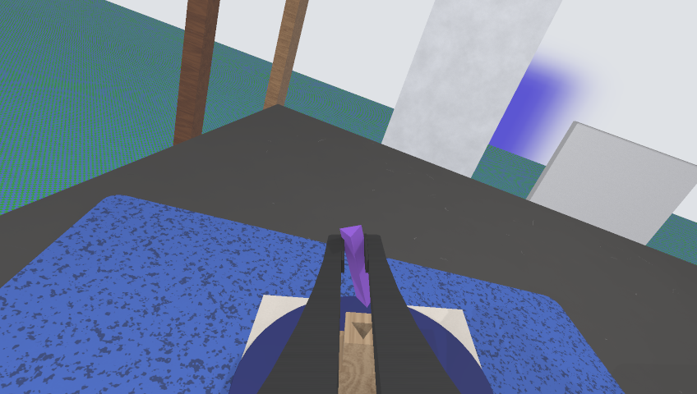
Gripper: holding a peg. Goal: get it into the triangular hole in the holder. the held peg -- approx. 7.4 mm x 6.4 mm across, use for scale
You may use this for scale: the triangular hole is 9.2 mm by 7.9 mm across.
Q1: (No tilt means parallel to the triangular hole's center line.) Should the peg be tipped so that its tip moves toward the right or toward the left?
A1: Its tip should move toward the left.
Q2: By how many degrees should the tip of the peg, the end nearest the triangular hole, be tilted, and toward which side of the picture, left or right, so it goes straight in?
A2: 15° to the left
